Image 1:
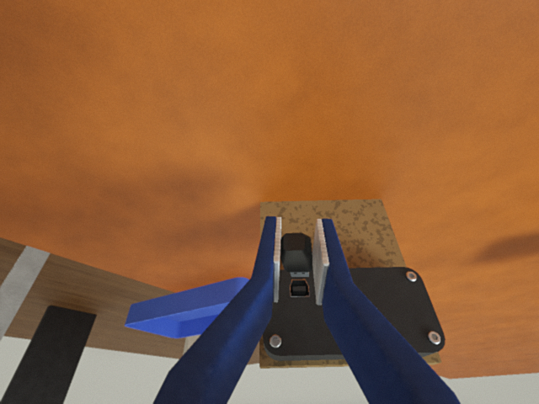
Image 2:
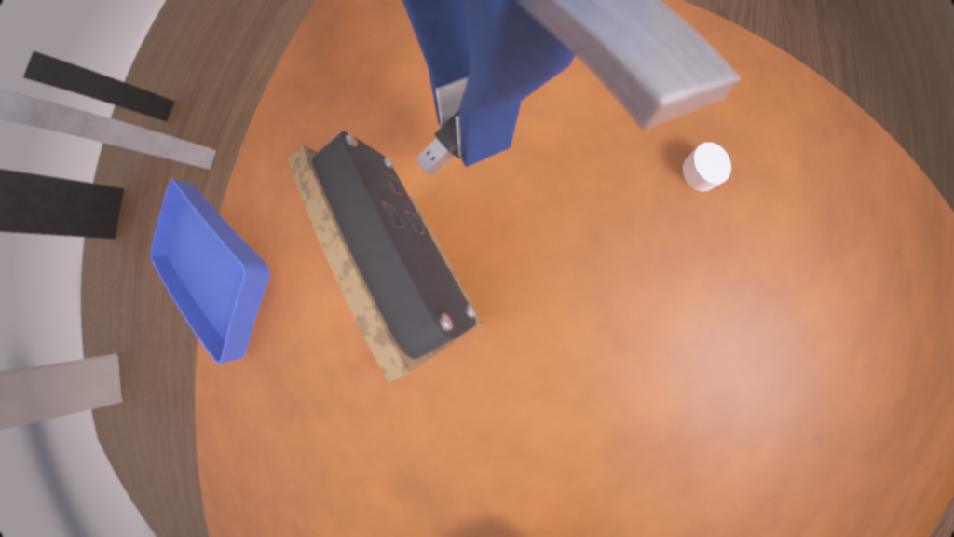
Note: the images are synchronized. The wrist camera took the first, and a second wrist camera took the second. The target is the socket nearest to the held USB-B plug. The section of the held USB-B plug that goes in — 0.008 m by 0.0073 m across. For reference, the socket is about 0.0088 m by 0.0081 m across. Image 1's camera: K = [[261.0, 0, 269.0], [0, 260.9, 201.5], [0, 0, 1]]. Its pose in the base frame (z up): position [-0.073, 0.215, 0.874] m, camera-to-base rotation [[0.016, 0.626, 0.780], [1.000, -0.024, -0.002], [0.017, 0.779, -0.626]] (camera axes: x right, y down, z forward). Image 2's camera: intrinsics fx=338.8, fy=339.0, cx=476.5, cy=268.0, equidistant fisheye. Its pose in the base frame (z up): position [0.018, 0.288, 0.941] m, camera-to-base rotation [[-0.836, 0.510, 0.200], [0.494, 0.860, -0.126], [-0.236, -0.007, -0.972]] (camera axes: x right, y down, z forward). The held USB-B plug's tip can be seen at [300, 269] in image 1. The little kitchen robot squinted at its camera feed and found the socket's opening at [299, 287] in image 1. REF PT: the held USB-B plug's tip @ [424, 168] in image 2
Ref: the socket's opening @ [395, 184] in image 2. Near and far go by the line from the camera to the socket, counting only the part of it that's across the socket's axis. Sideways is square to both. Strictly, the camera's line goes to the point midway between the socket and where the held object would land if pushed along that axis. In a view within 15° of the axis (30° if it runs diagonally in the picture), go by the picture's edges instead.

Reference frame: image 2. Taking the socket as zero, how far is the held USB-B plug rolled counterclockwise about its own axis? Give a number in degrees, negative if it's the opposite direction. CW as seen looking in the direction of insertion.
-5
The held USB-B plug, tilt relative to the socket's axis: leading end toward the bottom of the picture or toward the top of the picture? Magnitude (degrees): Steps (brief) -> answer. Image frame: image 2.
Leading end at [424, 168]
10 mm back along its center line: [443, 150]
If it were straight, that would be at [446, 154]
The difference has a component of 4.6 px toward the top of the picture
At about 2.56 px/mm, that's 4.6 / 2.56 = 1.8 mm
Its rear end leans asin(1.8 / 10) = 10° that way, so its leading end points toward the bottom of the picture
Final answer: 10° down
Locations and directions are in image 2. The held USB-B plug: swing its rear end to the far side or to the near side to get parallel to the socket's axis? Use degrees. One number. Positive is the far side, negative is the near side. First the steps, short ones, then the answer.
If it were straight, the held USB-B plug would be seen about 80° from end-on
It's seen about 80° from end-on
Its rear end leans 80 - 80 = 0°
Final answer: 0
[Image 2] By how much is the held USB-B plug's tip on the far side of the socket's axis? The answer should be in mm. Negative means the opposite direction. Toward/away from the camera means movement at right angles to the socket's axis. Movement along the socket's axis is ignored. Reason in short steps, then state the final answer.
Image 2: leading end at [424, 168], socket at [395, 184]
Image 1: leading end at [300, 269], socket at [299, 287]
Let g be the gap along the axis, d the offset away from image 2's camera, and s the offset downward in image 2
s ≈ 1.7 mm
In image 2 it looks 13.0 mm out along the axis: 0.96 g + 0.26 d = 13.0
In image 1 it looks -1.2 mm across the axis (right is positive): -0.68 d + 0.73 s = -1.2
Solving: g = 12.6 mm, d = 3.6 mm
Final answer: 3.6
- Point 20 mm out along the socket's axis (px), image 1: [302, 270]
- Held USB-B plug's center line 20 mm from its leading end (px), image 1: [296, 252]
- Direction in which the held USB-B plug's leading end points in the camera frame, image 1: [0.17, 0.54, 0.82]
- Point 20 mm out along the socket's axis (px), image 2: [437, 154]
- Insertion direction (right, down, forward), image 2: [-0.84, 0.51, 0.20]
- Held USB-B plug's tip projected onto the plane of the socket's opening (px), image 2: [399, 186]
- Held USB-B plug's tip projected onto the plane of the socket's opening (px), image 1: [298, 280]
